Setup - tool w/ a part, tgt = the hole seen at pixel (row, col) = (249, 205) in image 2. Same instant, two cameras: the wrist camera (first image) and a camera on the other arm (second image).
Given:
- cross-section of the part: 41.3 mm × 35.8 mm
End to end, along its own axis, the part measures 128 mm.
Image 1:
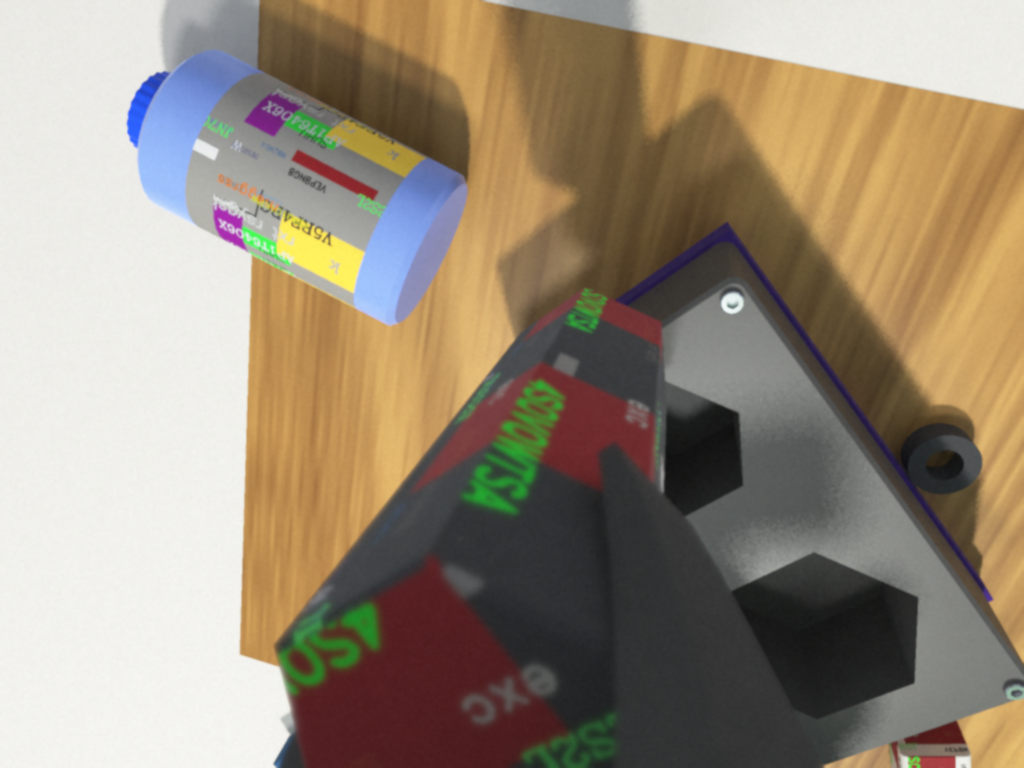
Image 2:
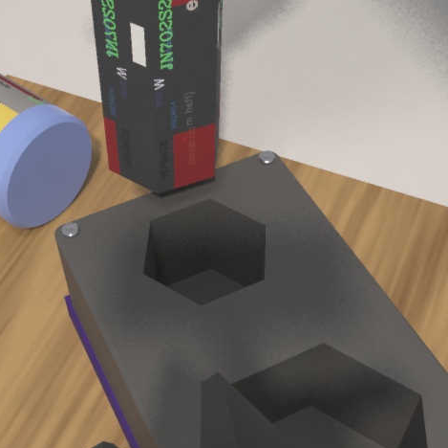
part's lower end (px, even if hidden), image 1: x=593, y=365
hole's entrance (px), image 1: x=668, y=453
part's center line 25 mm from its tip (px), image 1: x=582, y=397
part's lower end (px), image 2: x=165, y=155
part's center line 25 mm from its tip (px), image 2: x=162, y=95
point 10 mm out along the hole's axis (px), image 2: x=205, y=229
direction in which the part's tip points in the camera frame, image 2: [0.00, 0.68, 0.74]
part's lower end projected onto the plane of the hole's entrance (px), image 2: x=166, y=176
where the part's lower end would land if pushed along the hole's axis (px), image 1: x=597, y=351
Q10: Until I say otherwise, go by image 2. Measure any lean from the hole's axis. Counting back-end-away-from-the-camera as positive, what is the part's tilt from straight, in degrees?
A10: 5 degrees
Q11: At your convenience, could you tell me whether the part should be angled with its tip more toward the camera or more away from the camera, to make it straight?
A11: Away
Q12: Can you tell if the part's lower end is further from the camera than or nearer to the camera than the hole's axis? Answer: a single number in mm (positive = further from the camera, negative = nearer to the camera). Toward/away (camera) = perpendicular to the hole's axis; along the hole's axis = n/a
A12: 33.9
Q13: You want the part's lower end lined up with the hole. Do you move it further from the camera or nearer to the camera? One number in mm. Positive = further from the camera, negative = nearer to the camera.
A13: -33.9
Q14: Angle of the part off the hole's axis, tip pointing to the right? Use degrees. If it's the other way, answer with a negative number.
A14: -1
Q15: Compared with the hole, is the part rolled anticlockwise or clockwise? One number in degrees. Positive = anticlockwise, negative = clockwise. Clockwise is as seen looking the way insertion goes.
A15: -1
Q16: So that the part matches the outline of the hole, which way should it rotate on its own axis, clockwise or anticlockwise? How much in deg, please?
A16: 1° anticlockwise
